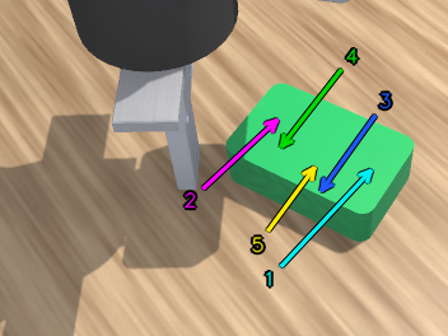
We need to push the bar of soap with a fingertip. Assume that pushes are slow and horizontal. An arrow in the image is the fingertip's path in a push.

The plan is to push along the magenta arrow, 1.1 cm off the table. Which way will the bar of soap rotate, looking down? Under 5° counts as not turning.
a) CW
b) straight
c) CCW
a
